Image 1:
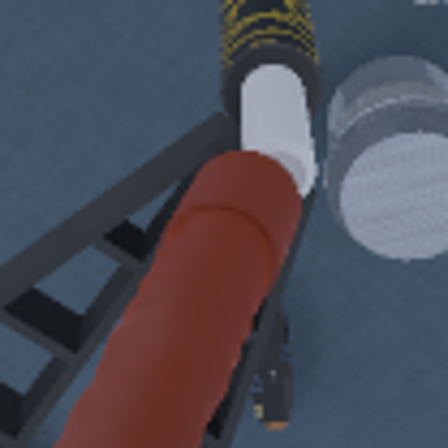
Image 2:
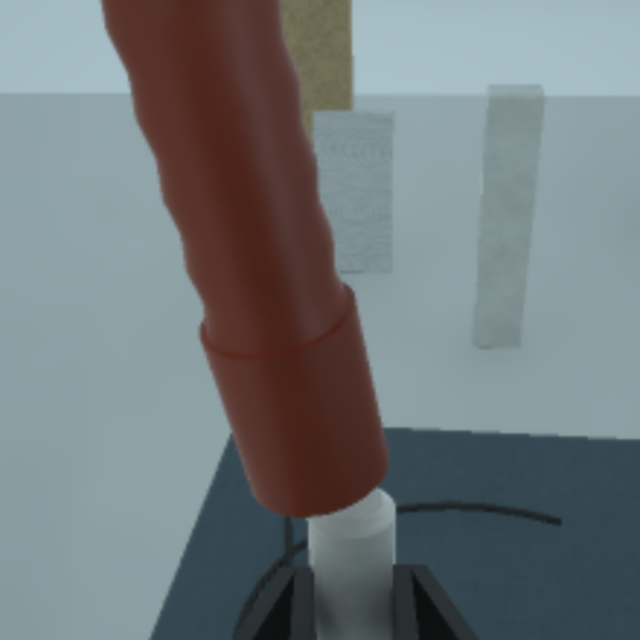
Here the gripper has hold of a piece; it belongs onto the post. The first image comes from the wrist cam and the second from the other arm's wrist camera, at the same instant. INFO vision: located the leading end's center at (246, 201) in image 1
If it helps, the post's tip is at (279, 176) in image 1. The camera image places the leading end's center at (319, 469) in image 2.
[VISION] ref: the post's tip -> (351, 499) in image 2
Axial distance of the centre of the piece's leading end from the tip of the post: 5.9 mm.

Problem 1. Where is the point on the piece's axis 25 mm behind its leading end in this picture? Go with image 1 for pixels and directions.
(202, 291)
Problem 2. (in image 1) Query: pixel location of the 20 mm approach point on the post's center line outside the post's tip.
(286, 246)
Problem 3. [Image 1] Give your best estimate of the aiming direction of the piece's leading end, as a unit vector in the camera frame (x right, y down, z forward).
[0.32, -0.43, 0.84]
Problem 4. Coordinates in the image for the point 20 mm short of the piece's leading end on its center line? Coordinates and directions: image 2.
(268, 284)
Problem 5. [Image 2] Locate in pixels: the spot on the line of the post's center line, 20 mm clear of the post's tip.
(347, 319)
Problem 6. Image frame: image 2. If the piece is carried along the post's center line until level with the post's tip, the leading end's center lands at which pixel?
(321, 519)
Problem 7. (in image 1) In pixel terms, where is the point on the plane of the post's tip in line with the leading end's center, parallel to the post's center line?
(245, 182)
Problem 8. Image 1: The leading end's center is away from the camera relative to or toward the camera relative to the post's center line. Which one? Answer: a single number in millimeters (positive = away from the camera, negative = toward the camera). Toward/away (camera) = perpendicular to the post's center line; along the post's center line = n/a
0.5
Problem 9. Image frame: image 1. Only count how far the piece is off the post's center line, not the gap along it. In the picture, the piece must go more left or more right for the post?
More right
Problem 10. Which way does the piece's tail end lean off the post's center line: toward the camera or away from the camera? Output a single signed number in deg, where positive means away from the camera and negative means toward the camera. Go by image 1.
-2
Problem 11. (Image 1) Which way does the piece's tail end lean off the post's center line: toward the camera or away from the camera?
toward
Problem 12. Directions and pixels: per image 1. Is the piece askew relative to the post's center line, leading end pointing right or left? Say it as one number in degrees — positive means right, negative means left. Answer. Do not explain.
11
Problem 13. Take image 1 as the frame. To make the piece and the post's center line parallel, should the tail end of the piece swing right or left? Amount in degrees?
right, 11 degrees
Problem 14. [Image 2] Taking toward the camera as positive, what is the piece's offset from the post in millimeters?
3.0 mm
